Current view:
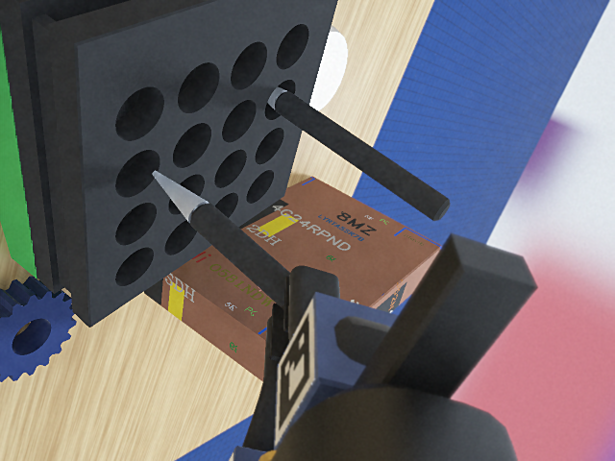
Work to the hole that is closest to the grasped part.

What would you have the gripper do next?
Tilt the grasped part's back end 2.7° toward the top of the picture, pivoting on its tip. Move the grasped part 3 mm toward the bottom of the picture and 3 mm toward the viewer. Then push it straight in.
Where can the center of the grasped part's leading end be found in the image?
(154, 172)
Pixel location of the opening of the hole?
(138, 173)
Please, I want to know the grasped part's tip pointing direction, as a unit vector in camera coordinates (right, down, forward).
[-0.73, -0.61, 0.31]
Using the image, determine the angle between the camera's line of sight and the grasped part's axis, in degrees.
58.2°
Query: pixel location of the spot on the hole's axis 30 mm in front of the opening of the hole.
(231, 249)
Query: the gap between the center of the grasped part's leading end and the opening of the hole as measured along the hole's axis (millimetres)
1 mm
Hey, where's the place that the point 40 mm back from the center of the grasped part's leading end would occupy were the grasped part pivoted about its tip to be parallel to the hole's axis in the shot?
(280, 273)
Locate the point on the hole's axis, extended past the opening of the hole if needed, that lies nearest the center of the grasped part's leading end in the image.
(141, 176)
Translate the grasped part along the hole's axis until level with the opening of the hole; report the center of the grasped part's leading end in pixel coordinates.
(151, 170)
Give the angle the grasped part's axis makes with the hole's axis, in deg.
2.7°
